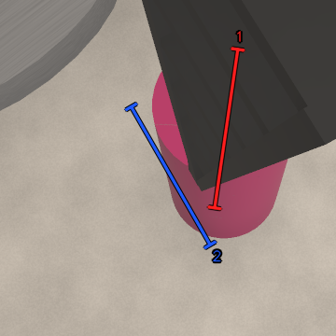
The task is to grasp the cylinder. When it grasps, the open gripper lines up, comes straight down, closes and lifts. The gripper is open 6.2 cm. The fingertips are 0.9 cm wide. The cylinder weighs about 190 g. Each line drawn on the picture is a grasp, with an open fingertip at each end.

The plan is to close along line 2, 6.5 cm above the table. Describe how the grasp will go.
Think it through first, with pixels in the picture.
Open fingertips: [131, 106] and [210, 244]
Way in: clear.
The fingers overlap it by 4.6 cm from their tips.
They meet a corner or a slope.
That's too steep for friction to hold.
Answer: It slips out as the fingers close.
